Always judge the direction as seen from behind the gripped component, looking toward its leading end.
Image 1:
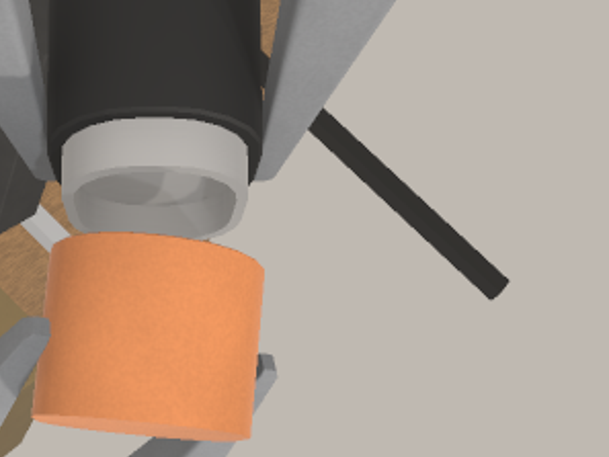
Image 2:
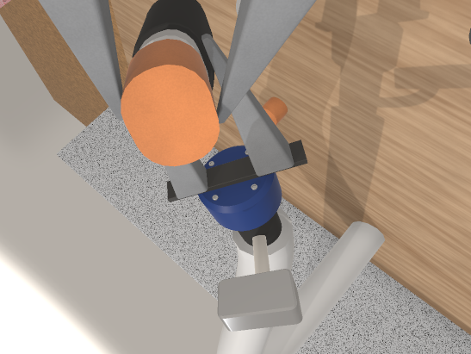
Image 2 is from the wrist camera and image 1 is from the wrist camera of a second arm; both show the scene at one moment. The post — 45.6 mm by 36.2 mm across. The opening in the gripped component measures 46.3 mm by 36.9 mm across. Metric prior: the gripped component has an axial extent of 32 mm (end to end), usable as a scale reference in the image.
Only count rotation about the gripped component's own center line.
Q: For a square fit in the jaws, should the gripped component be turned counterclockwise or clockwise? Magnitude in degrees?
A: Clockwise, 23°
